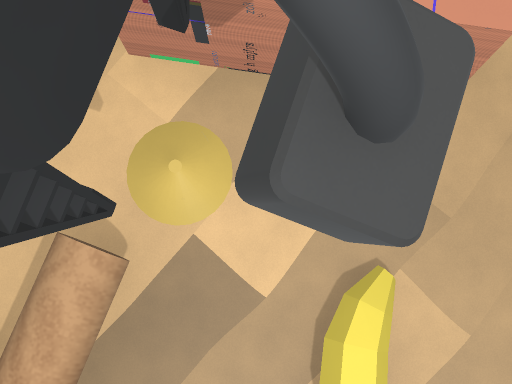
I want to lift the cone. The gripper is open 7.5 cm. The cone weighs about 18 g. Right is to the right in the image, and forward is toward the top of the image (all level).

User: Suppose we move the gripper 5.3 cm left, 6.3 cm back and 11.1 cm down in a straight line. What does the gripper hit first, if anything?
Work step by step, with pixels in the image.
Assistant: Path of the gripper's tip: [138, 112] to [79, 277]
Height above the table: 10.9 cm to -0.2 cm
After 8.5 cm, a finger hits the rod at [60, 294].
Answer: The rod
